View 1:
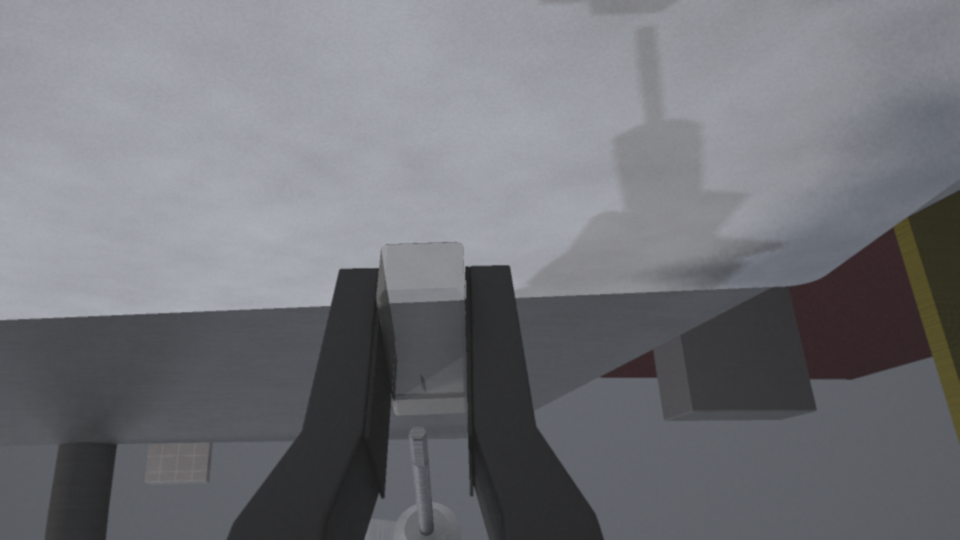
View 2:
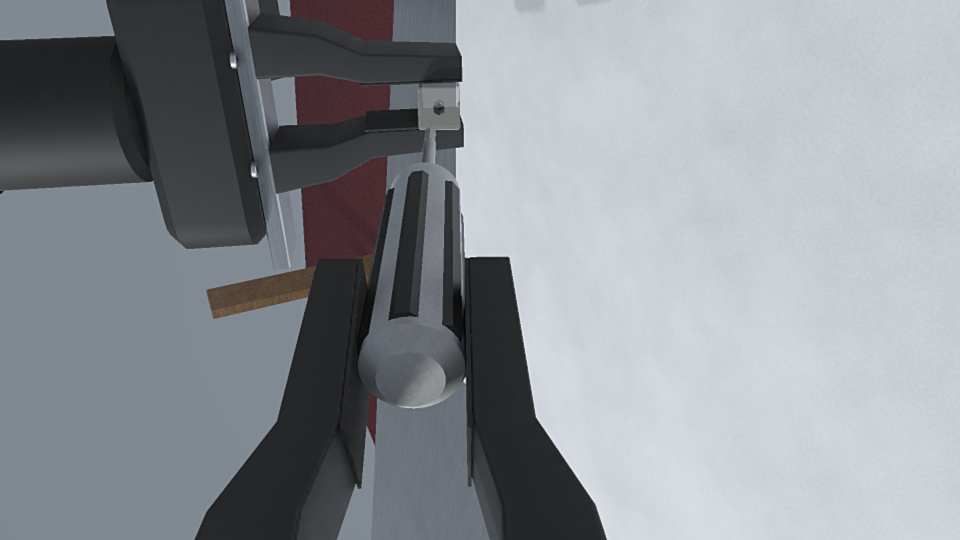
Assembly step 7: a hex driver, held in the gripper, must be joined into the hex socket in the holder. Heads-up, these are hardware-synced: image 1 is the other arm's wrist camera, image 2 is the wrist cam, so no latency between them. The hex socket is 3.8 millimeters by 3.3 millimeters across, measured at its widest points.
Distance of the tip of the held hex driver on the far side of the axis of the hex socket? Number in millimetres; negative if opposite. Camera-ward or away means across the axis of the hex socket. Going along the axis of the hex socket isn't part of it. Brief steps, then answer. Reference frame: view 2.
View 2: tip at (430, 132), hex socket at (439, 109)
View 1: tip at (417, 433), hex socket at (431, 386)
Let g be the gap along the axis, d the offset away from view 2's camera, and s the offset to the right in view 2
s ≈ -2.0 mm
In view 2 it looks 6.8 mm out along the axis: 0.29 g + 0.96 d + 0.02 s = 6.8
In view 1 it looks 8.7 mm out along the axis: 0.6 g + 0.02 d - 0.8 s = 8.7
Solving: g = 11.7 mm, d = 3.6 mm
Answer: 3.6

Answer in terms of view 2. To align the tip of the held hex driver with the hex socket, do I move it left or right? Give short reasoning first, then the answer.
Tip at (430, 132), hex socket at (439, 109)
Gap along the axis ≈ 11.8 mm
Pushed straight in, it lands at (431, 120)
Its miss has a component of 6.6 px left
Scale that way ≈ 3.24 px/mm
Offset = 6.6 / 3.24 = 2.0 mm
Answer: Right

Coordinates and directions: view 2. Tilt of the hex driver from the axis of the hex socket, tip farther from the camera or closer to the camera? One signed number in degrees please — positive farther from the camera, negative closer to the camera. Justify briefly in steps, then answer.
Tip at (430, 132)
50 mm back along its center line: (424, 205)
If it were straight, that would be at (424, 201)
The difference has a component of 3.2 px farther from the camera
At about 3.95 px/mm, that's 3.2 / 3.95 = 0.8 mm
Its rear end leans asin(0.8 / 50) = 1° that way, so its tip points closer to the camera
Answer: -1

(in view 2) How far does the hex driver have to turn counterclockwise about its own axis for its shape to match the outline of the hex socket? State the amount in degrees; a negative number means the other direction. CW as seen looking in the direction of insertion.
0

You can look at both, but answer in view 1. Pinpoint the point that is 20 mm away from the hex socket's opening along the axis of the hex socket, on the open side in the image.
(437, 444)

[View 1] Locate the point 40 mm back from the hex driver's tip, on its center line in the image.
(426, 525)

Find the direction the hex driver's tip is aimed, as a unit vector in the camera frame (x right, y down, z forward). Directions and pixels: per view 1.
[0.00, -0.73, -0.69]

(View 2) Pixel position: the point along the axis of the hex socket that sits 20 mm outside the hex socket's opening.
(437, 129)

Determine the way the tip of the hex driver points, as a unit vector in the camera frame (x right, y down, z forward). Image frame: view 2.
[-0.03, -0.50, 0.86]

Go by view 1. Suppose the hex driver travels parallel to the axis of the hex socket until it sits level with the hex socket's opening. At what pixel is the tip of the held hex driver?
(413, 397)

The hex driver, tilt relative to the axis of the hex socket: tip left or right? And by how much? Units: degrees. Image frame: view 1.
Right, 1°

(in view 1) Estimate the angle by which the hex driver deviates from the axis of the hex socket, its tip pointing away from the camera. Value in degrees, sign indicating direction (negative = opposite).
0
